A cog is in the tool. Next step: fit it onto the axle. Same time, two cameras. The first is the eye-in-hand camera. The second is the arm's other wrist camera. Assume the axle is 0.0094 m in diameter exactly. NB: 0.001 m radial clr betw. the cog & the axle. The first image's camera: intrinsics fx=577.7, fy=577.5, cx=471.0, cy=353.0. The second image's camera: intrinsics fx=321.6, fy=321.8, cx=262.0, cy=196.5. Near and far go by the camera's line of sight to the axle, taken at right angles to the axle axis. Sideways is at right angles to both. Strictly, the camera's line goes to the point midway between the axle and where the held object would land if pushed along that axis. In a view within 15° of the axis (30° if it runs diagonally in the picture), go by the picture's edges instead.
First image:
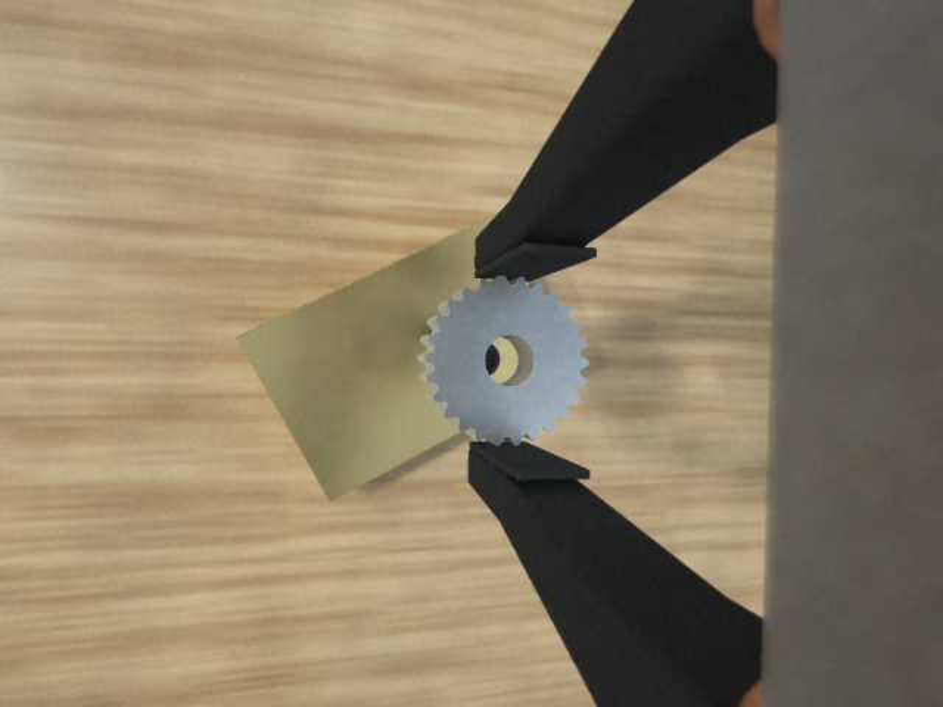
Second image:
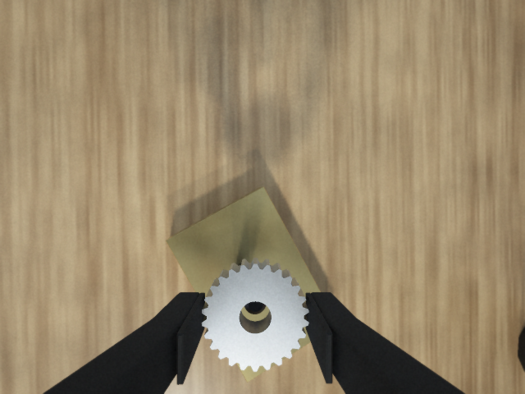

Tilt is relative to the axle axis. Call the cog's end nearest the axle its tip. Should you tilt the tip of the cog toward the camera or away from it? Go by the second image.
toward
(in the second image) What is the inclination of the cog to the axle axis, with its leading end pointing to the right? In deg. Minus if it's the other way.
7
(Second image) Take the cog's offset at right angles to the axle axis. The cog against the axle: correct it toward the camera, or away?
away
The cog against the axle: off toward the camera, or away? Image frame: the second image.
toward the camera
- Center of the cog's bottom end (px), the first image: (495, 360)
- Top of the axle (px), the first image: (484, 360)
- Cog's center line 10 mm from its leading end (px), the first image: (508, 360)
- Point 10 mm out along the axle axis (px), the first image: (494, 366)
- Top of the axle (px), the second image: (255, 304)
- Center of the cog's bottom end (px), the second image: (255, 306)
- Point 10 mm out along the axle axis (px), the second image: (259, 313)
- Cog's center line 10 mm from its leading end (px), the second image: (255, 316)
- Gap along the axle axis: 6 mm
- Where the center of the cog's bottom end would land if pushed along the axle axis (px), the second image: (253, 301)
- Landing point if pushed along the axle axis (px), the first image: (489, 356)
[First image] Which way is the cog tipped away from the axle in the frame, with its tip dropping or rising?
dropping
